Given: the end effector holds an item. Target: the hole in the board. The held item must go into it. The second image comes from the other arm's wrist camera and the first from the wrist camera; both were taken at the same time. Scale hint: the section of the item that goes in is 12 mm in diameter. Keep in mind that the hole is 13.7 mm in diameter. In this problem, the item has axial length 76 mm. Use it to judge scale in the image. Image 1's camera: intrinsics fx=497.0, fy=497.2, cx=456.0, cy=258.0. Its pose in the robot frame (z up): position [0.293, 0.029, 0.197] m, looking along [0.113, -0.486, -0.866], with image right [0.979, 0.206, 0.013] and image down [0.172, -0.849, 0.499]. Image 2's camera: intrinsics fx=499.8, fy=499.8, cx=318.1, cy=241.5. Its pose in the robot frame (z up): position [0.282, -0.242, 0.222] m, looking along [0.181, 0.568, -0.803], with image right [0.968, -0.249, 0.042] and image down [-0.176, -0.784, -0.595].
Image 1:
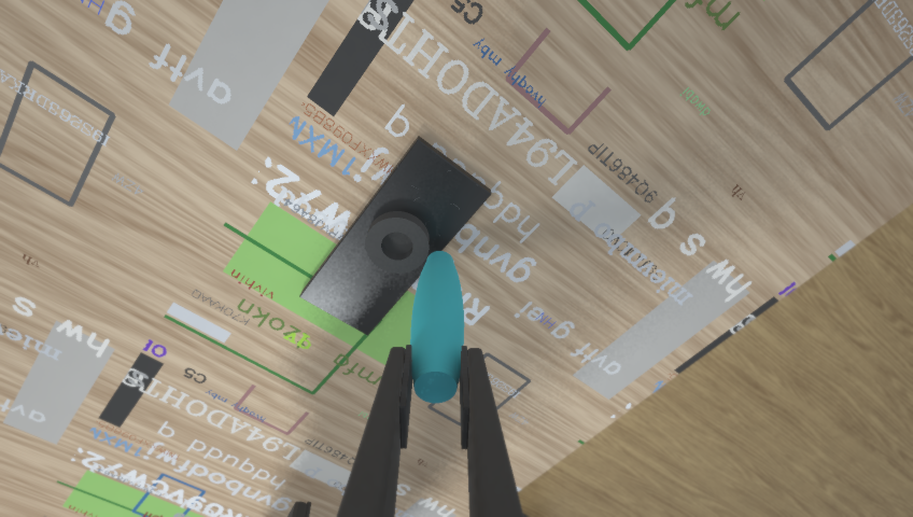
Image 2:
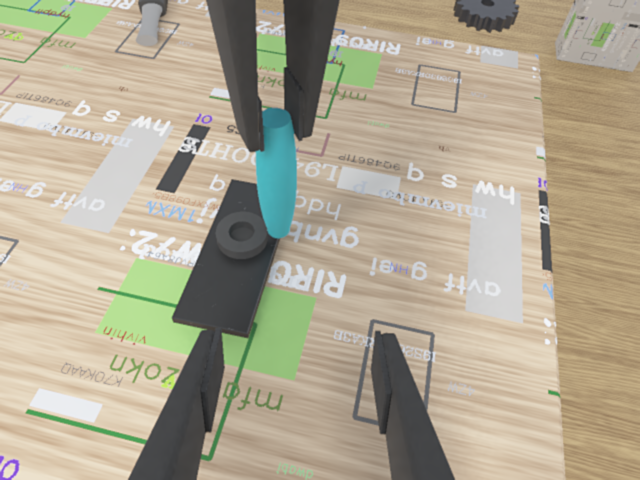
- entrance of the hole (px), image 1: x=397, y=246
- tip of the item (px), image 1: x=440, y=262
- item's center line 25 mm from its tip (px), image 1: x=438, y=294
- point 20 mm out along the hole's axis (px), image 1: x=392, y=270
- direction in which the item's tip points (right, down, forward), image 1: [-0.01, -0.50, 0.87]
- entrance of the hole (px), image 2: x=241, y=231
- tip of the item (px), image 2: x=278, y=229
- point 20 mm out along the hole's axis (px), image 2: x=238, y=206
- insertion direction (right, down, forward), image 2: [-0.04, 0.59, 0.80]
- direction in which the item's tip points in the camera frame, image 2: [-0.04, 0.59, 0.80]
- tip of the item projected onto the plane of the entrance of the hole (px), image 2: x=278, y=230
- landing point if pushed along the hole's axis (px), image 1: x=440, y=261

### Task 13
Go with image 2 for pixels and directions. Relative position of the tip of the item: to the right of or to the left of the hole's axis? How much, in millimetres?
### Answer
19.8 mm right
